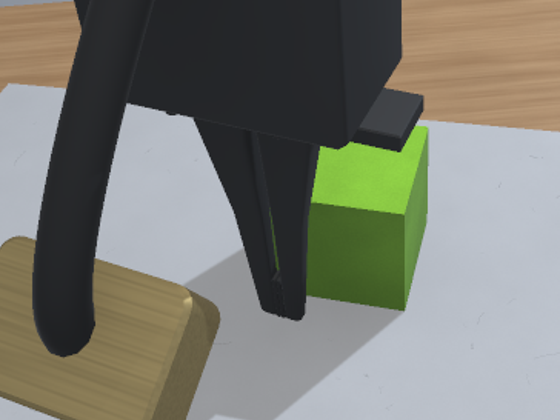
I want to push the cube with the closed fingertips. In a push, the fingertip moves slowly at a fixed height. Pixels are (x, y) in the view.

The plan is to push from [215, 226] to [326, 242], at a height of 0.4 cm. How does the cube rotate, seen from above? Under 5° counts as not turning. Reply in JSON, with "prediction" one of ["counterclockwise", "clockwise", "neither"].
{"prediction": "neither"}
